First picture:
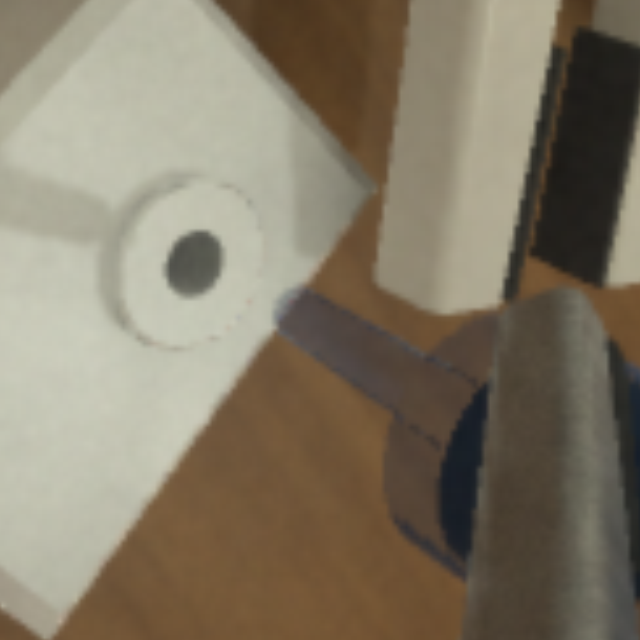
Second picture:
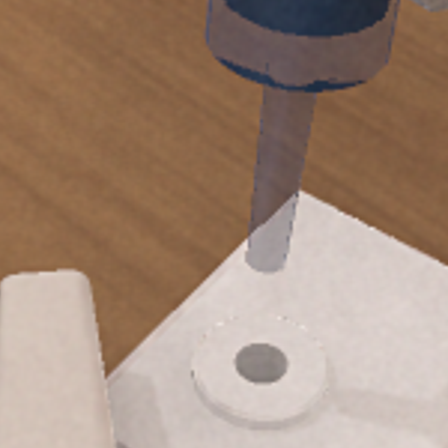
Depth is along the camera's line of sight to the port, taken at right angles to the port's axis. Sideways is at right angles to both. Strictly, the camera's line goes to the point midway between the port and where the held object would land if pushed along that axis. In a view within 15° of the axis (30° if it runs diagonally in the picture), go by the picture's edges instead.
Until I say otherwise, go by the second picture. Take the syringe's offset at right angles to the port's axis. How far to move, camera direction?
1.0 mm toward the camera.

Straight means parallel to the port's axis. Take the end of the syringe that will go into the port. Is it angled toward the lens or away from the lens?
Toward the lens

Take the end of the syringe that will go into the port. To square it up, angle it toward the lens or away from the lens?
Away from the lens

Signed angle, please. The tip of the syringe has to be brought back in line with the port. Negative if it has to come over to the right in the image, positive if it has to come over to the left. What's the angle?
-2°
